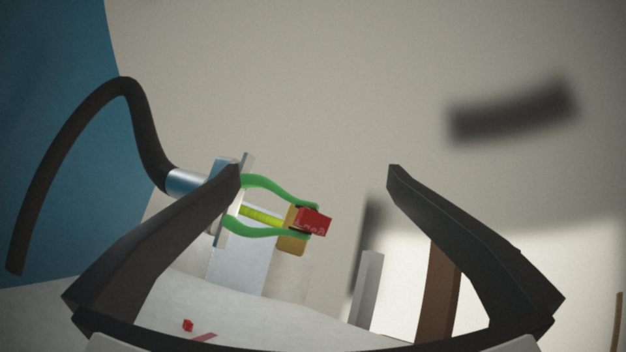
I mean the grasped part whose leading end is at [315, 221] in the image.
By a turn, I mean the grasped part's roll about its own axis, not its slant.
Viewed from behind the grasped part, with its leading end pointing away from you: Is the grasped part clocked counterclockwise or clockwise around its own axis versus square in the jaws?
Counterclockwise

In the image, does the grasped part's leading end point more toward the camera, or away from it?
Toward
